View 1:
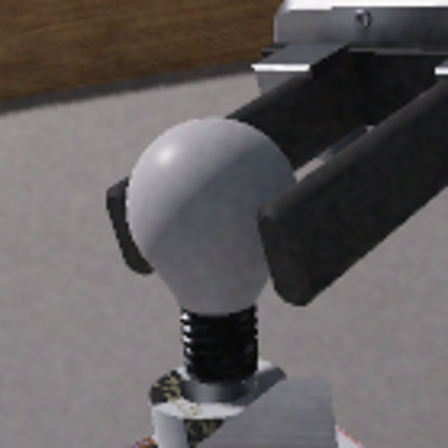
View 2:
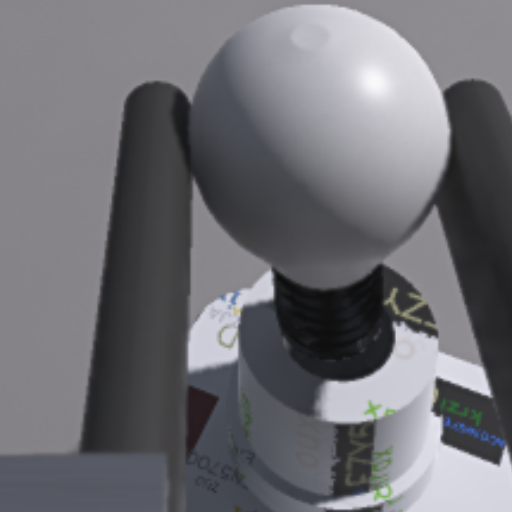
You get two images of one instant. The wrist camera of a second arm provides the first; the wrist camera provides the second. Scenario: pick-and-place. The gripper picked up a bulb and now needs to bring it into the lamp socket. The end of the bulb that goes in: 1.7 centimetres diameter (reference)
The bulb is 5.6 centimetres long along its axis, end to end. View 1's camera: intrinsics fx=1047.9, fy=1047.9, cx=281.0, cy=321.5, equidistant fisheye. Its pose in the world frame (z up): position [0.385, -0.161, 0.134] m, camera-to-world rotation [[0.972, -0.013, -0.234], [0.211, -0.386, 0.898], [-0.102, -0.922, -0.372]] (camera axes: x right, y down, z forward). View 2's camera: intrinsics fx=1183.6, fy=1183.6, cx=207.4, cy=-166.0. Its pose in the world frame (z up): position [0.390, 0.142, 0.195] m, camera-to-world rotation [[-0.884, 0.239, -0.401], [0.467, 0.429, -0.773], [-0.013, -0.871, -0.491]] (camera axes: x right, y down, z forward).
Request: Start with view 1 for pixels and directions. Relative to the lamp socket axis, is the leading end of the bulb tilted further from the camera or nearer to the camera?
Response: further

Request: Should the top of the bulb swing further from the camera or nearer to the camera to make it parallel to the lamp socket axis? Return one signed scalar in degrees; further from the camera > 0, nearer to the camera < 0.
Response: +3

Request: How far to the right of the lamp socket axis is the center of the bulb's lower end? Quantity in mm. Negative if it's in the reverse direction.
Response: +1.4

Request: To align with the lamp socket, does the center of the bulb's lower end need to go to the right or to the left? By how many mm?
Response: 1.4 mm left

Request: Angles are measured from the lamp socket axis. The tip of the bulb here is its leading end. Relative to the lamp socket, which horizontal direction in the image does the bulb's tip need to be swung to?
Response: Right

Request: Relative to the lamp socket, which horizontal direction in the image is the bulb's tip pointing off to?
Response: Left

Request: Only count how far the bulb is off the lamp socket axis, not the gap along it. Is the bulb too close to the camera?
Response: Yes.

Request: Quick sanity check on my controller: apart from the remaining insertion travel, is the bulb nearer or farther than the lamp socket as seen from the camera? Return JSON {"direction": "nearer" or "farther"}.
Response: {"direction": "nearer"}
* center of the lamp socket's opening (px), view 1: (217, 386)
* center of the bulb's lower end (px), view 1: (221, 369)
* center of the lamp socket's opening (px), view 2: (337, 331)
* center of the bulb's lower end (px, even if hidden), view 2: (329, 315)
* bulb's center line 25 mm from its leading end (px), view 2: (322, 202)
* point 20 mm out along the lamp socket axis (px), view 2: (343, 241)
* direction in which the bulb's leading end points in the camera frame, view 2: [0.10, 0.86, 0.51]
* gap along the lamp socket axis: 4.3 mm
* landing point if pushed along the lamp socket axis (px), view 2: (328, 333)
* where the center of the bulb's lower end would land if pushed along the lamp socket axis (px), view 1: (224, 386)

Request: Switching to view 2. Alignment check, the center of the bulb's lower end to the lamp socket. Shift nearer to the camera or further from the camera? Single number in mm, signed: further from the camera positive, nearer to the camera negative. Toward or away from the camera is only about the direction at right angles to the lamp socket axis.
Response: +0.7

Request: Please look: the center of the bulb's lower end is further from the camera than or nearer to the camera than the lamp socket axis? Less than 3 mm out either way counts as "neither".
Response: neither
